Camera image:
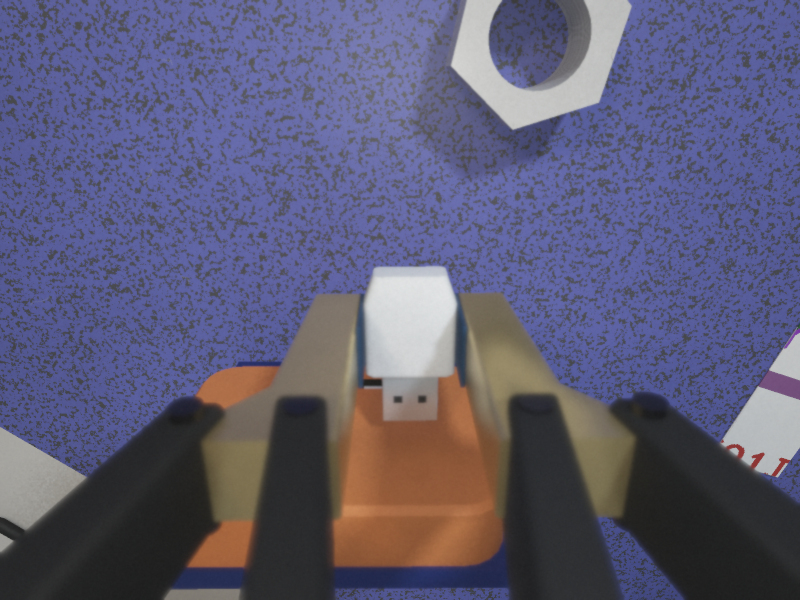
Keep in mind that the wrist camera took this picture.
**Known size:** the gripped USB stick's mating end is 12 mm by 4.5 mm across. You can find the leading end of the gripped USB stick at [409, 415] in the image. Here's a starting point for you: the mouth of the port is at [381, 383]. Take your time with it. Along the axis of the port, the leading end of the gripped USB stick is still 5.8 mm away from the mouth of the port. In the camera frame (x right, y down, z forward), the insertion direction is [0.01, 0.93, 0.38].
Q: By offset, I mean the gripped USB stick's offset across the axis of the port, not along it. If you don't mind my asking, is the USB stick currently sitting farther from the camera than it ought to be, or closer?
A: closer
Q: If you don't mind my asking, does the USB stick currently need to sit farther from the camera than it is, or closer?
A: farther
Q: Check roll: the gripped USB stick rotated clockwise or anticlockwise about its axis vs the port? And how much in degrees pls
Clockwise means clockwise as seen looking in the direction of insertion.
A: Anticlockwise, 1°
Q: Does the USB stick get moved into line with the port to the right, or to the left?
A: left
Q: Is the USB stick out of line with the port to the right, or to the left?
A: right
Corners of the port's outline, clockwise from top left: [359, 378], [405, 378], [405, 388], [358, 388]
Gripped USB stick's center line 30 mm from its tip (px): [409, 291]
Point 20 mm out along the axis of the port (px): [380, 315]
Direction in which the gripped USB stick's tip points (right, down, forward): [0.01, 0.93, 0.38]
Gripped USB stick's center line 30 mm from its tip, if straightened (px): [409, 291]
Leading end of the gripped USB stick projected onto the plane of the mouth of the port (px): [409, 437]
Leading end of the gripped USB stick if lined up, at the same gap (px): [381, 364]
